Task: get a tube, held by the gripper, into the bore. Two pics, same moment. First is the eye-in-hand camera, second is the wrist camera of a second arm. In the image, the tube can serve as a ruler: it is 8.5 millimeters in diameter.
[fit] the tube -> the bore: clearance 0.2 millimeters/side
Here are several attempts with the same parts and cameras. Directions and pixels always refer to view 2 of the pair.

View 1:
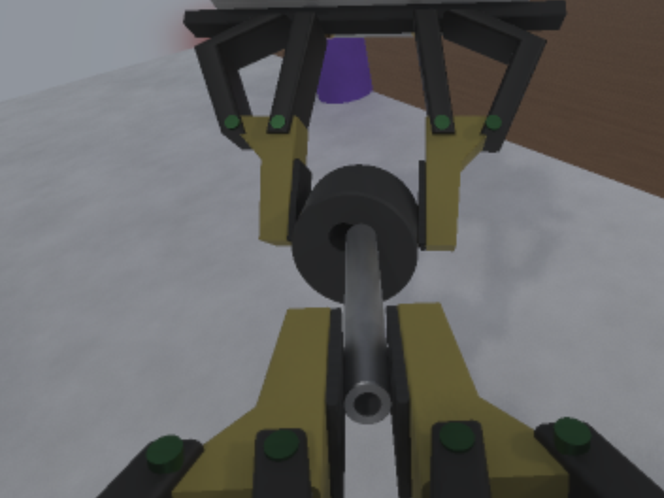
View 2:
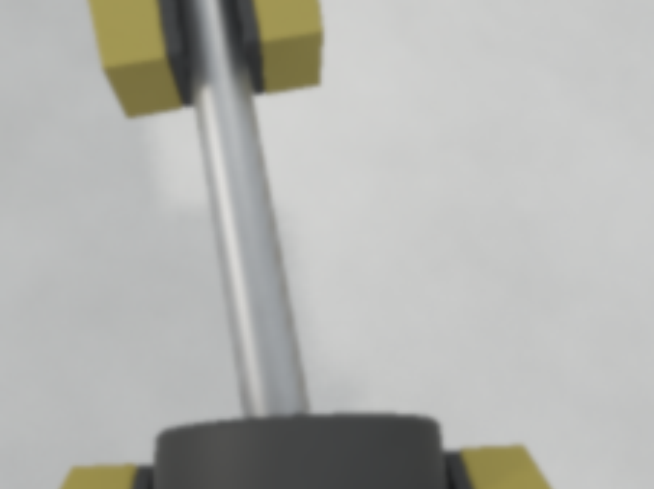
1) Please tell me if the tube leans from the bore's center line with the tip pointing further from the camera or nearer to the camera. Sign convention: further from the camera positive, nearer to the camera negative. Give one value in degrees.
3

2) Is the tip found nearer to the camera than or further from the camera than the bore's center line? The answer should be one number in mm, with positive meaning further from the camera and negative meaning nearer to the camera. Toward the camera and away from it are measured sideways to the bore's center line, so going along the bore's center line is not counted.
-0.5
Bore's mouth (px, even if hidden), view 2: [317, 423]
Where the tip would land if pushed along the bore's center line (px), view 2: [277, 424]
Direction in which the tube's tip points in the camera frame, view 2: [0.19, 0.92, -0.35]

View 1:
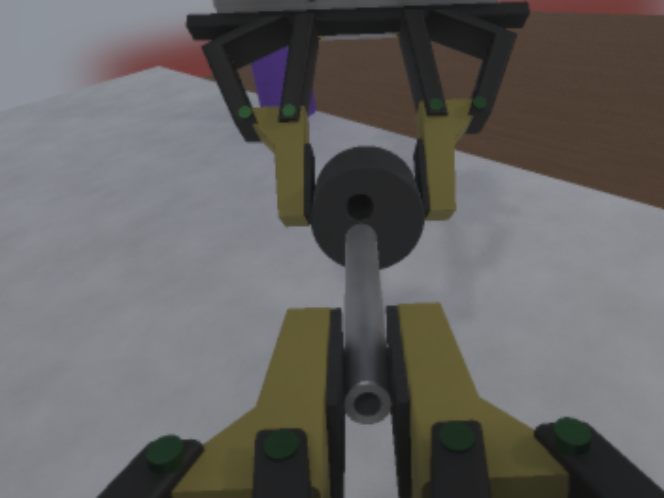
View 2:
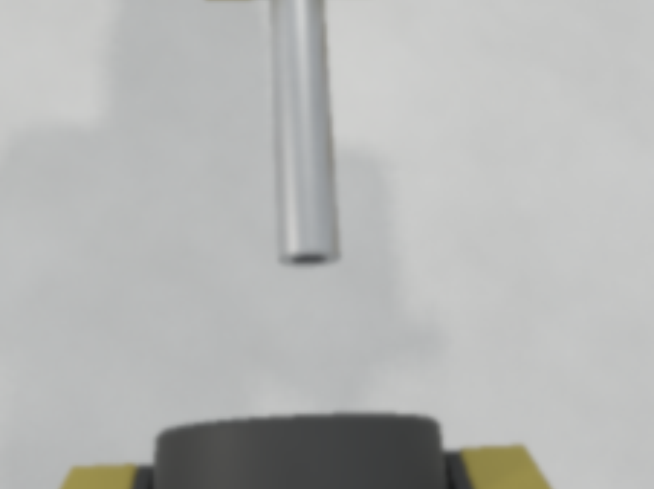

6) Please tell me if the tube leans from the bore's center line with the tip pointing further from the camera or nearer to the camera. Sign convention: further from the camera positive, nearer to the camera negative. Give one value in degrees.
0

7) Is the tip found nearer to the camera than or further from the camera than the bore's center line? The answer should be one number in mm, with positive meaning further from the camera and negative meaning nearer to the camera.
0.0
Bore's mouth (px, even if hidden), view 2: [317, 423]
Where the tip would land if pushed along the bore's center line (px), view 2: [317, 423]
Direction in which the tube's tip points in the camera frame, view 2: [0.05, 0.91, -0.41]

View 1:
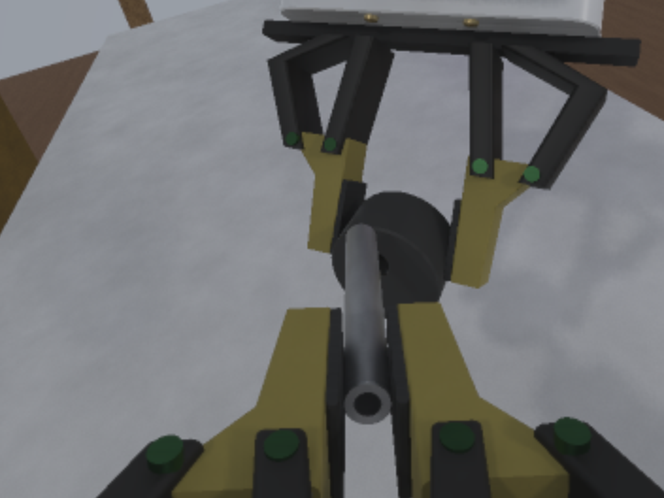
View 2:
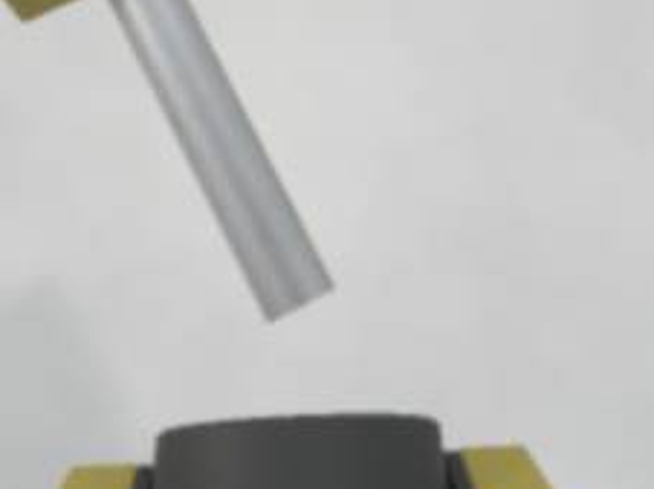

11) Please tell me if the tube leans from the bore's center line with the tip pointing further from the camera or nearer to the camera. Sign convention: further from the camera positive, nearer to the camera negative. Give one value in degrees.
13

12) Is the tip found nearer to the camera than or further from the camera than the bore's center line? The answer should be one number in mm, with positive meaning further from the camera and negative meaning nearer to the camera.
-18.4
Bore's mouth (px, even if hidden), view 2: [317, 423]
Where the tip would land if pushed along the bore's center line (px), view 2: [306, 409]
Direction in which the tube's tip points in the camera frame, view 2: [0.46, 0.87, -0.16]

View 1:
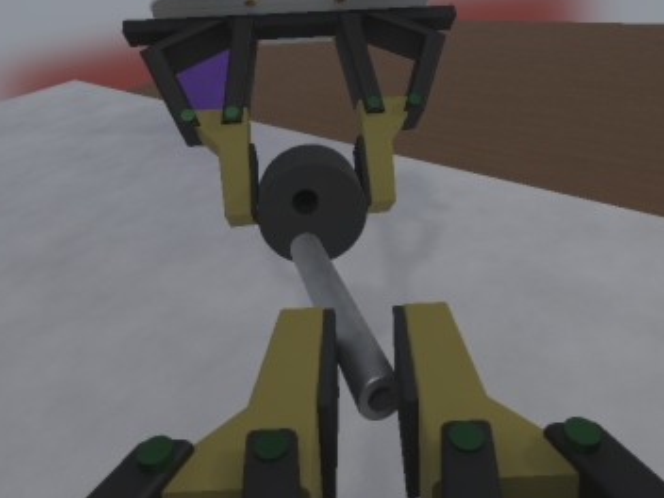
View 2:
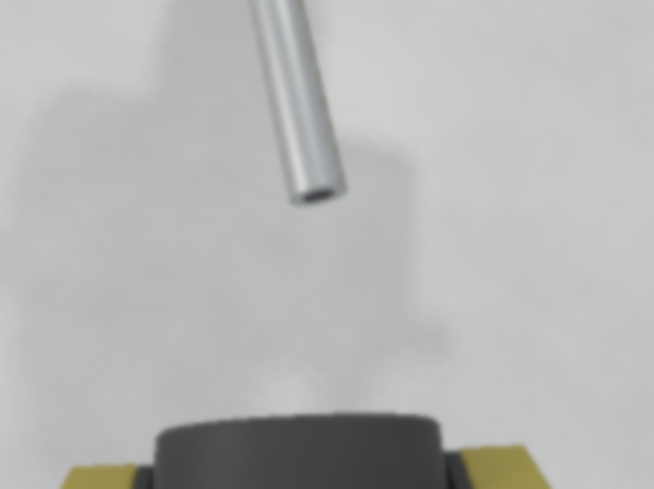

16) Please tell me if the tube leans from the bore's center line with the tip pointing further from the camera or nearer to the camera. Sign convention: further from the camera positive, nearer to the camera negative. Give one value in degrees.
1

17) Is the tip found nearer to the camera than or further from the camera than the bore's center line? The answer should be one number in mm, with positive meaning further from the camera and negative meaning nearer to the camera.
1.1
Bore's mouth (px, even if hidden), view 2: [317, 423]
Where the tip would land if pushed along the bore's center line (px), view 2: [330, 423]
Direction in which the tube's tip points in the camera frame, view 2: [0.20, 0.90, -0.38]
